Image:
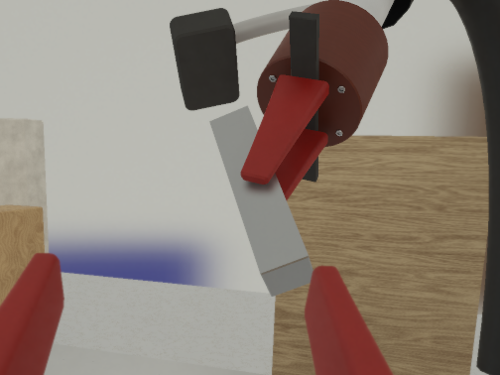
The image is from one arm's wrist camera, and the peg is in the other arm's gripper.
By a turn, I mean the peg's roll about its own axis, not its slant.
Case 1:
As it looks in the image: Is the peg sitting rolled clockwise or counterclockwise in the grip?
counterclockwise

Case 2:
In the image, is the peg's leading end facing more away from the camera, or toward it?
toward
